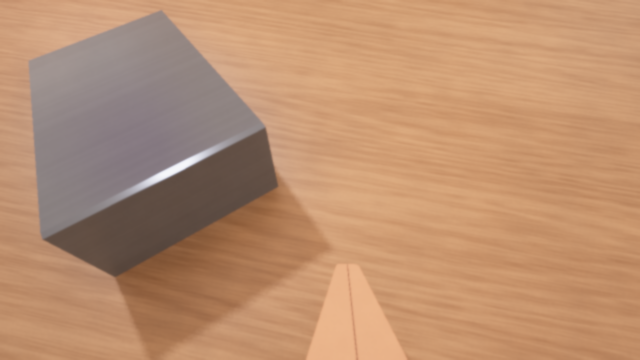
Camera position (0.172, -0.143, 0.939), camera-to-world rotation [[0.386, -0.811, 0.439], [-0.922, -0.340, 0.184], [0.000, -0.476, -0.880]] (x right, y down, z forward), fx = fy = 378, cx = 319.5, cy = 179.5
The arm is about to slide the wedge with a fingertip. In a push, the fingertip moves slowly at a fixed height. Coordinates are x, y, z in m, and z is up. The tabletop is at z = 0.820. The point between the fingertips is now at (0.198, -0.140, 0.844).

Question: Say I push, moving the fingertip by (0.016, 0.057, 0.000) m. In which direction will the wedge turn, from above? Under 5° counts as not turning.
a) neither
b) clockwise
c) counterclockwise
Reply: a
